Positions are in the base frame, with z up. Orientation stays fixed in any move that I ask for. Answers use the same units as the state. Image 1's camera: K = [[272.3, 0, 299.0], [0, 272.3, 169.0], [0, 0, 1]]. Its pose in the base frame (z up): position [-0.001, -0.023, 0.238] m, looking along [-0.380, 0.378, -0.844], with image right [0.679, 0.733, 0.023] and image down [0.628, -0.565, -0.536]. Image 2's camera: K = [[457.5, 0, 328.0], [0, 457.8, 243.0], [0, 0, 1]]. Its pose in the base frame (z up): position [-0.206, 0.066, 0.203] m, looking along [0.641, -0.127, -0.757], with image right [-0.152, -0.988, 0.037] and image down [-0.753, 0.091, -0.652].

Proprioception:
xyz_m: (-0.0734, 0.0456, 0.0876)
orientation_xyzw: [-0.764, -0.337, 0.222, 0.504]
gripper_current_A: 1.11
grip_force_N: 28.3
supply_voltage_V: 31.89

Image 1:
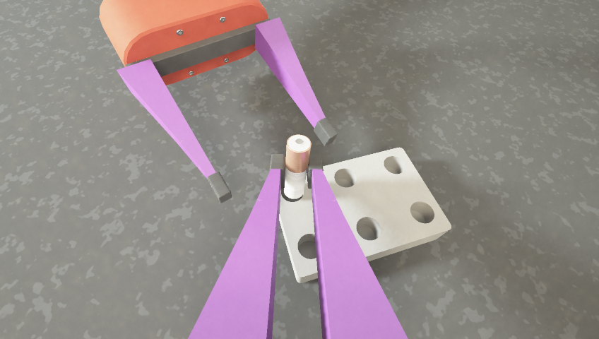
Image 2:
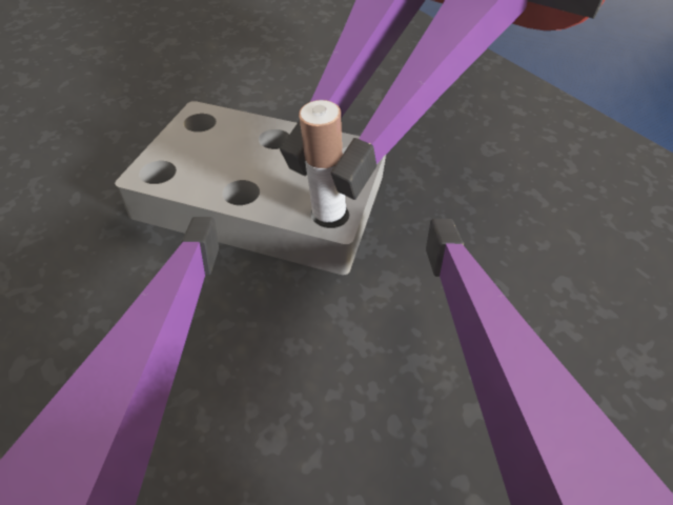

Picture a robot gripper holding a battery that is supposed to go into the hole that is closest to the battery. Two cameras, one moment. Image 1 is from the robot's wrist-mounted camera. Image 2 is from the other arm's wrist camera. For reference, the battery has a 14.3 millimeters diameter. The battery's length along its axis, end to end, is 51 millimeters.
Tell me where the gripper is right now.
(-0.0734, 0.0456, 0.0876)

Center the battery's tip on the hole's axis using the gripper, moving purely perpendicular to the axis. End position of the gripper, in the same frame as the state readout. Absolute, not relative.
(-0.0743, 0.0451, 0.0876)
